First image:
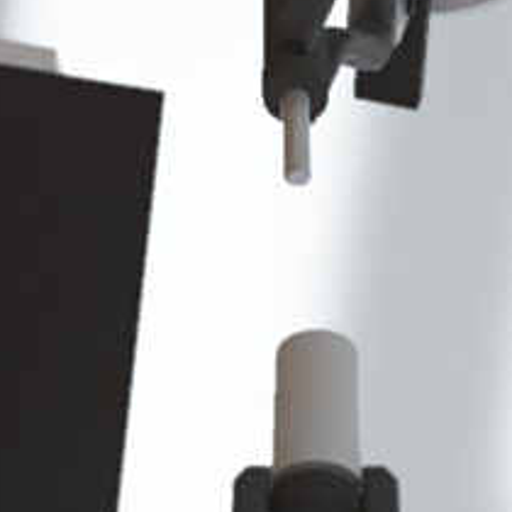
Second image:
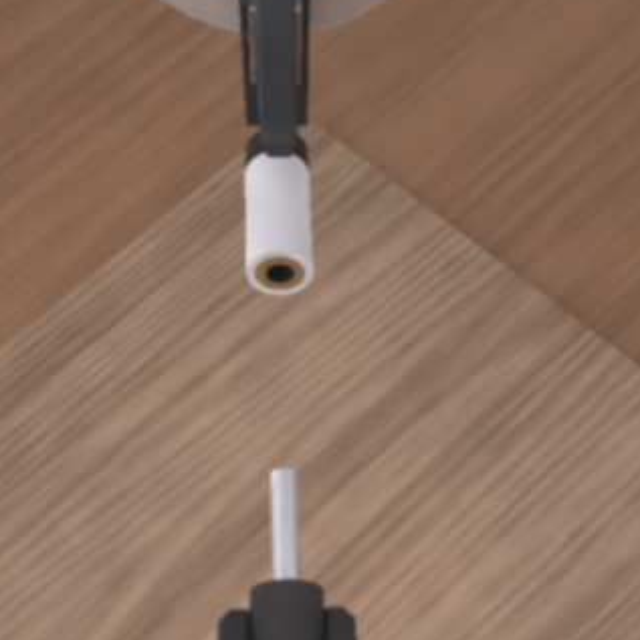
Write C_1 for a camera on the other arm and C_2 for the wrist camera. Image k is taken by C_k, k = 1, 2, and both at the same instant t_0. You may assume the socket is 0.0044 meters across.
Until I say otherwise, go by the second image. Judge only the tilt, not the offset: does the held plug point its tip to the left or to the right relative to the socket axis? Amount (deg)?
Right, 1°

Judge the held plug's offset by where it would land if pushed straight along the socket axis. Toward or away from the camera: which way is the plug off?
Away from the camera

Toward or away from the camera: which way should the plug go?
Toward the camera

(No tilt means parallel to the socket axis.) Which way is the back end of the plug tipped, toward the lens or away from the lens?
Away from the lens

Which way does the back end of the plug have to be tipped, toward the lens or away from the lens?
Toward the lens

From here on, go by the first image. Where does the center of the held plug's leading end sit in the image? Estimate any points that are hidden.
[297, 178]

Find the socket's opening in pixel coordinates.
[316, 356]

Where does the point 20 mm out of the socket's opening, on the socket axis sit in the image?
[317, 240]

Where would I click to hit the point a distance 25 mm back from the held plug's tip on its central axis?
[294, 68]

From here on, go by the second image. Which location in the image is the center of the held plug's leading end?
[284, 470]

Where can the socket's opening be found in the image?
[279, 273]

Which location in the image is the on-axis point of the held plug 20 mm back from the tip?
[286, 605]

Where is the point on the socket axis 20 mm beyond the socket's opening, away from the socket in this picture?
[282, 386]

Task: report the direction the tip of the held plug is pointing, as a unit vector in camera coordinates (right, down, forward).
[-0.03, -0.94, 0.34]

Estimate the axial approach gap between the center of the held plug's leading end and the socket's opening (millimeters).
32.0 mm

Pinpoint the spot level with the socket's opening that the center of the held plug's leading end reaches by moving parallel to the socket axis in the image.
[279, 285]

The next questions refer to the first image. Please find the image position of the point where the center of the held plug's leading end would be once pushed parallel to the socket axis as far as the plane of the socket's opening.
[293, 356]

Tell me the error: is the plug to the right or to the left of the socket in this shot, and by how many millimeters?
To the left, 2.7 millimeters

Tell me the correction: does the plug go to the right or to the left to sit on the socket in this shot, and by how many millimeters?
To the right, 2.7 millimeters
